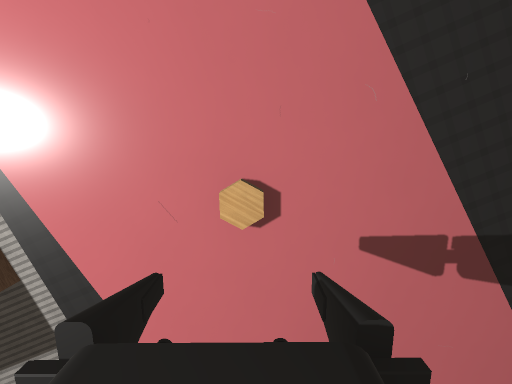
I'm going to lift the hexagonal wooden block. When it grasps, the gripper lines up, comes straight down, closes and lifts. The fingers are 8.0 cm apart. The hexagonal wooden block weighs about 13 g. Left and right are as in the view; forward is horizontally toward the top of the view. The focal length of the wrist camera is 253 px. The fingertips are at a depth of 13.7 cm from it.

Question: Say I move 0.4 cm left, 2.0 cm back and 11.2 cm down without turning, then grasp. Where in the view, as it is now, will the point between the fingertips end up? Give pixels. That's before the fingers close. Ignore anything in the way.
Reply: (241, 241)

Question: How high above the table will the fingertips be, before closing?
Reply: 0.9 cm

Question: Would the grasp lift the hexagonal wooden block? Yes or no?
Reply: No

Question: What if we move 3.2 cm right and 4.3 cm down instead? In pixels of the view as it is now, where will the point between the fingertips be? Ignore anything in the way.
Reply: (286, 250)

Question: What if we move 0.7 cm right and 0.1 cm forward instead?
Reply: (250, 281)

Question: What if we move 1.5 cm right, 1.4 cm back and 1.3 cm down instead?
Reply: (263, 292)

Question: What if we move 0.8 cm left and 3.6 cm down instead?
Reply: (229, 254)
